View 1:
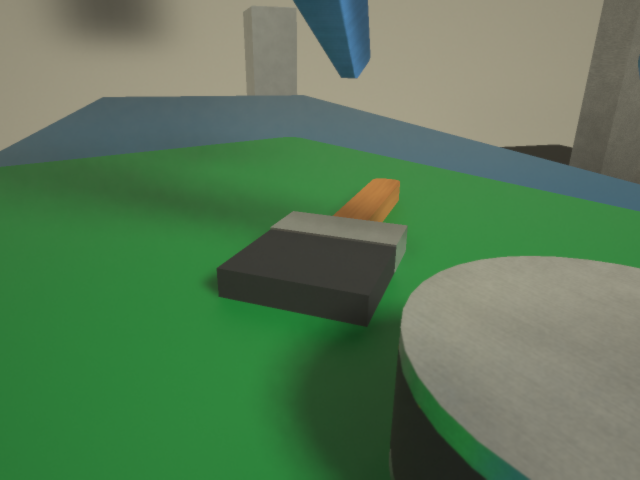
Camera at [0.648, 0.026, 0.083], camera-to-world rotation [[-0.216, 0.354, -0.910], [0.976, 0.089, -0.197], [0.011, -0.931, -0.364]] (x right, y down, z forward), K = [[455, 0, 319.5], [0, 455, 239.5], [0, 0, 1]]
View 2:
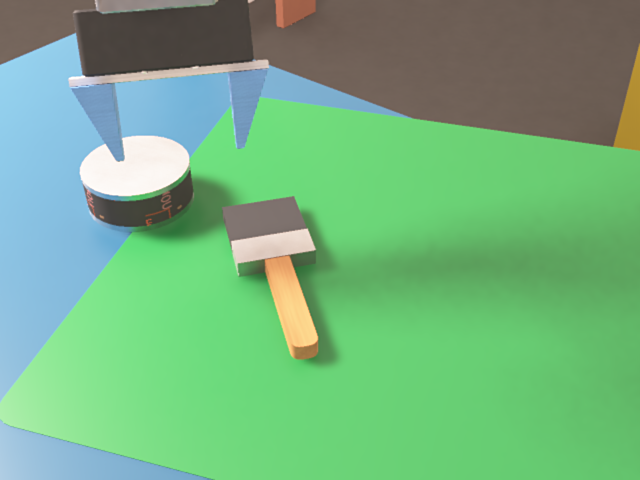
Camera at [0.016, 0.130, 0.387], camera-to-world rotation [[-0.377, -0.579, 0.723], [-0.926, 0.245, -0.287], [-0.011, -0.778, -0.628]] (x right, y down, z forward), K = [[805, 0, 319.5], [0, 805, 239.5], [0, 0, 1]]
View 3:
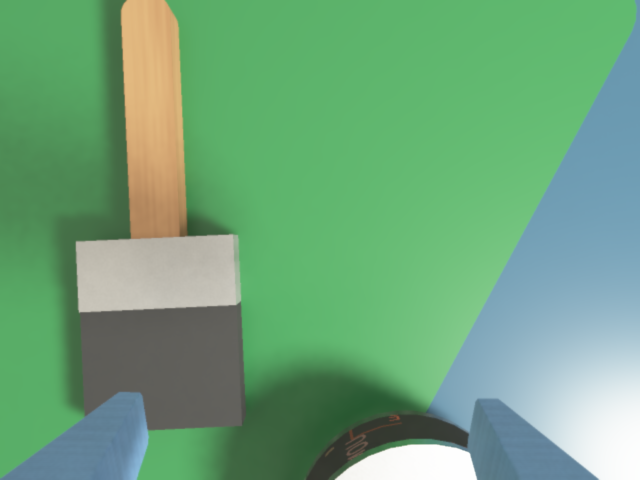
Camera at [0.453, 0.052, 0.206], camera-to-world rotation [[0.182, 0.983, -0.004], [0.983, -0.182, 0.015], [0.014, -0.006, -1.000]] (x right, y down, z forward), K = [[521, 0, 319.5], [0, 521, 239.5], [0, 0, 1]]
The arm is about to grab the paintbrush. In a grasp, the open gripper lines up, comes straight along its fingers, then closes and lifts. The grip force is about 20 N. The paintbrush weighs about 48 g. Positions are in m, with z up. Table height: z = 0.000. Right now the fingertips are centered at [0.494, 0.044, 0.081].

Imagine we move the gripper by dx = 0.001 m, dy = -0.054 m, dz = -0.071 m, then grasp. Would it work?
Yes
